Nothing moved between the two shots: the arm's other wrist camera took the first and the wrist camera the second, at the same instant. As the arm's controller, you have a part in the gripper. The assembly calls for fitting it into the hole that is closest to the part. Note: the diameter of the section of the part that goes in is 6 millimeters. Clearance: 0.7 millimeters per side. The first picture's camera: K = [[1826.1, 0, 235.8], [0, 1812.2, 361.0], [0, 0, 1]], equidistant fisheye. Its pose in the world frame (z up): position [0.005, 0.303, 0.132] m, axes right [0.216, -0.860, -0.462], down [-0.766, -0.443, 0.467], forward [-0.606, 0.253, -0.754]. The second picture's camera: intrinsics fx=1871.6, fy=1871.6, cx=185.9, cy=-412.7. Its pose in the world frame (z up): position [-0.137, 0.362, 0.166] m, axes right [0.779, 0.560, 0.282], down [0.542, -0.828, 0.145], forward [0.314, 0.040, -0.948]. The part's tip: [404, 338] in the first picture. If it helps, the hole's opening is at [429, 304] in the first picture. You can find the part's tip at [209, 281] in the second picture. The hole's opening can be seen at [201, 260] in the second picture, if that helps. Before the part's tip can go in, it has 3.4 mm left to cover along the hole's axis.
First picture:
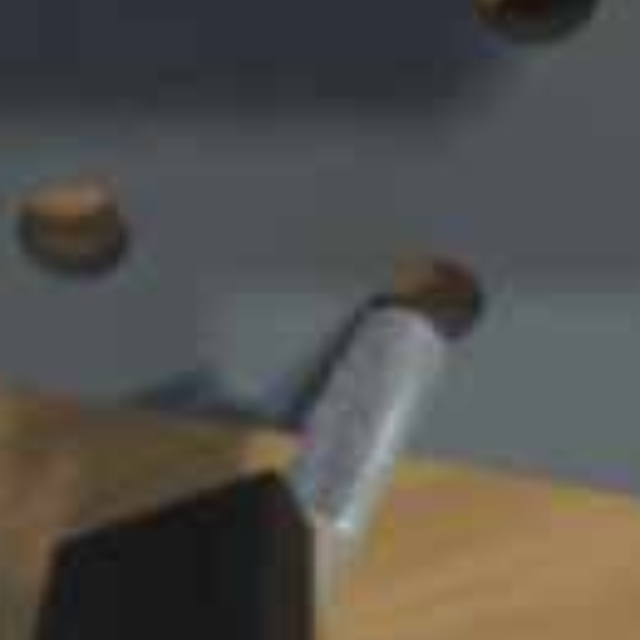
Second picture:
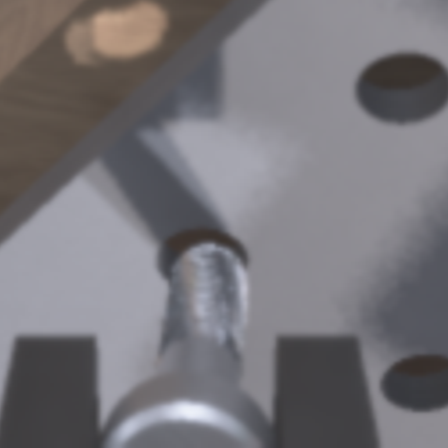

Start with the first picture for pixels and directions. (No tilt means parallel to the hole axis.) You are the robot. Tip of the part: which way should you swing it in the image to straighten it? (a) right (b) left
b

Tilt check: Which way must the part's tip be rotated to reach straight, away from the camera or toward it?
The tip must be rotated 13° away from the camera.
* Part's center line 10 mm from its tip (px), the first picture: [344, 457]
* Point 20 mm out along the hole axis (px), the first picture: [448, 509]
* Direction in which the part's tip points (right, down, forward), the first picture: [0.41, -0.74, 0.53]
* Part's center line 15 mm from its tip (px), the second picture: [198, 370]
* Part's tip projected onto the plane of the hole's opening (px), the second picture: [208, 245]
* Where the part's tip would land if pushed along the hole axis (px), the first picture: [401, 307]
